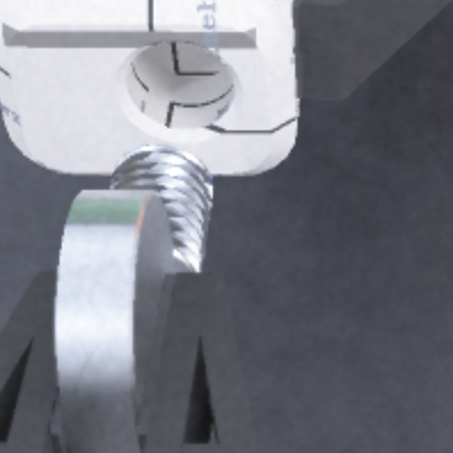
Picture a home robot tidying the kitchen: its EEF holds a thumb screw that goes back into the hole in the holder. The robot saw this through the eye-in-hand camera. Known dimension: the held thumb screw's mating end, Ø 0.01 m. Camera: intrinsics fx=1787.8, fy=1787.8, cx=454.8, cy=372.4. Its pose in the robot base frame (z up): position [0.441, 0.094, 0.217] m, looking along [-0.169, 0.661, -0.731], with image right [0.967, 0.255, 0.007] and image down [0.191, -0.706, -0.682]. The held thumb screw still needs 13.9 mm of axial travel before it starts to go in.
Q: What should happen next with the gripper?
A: It's lined up and straight, so guide it straight in.
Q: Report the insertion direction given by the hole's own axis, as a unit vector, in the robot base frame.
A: [-0.25, 0.97, -0.02]
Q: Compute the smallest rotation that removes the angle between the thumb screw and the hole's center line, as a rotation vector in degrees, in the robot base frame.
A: [0, 0, 0]
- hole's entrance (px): [179, 92]
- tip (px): [163, 180]
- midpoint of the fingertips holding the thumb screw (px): [138, 314]
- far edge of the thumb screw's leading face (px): [156, 216]
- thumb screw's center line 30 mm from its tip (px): [122, 407]
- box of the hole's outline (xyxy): [124, 48, 233, 135]
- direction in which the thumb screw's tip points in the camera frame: [0.00, -0.72, 0.69]
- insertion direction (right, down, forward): [0.01, -0.72, 0.69]
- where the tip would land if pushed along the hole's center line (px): [180, 93]
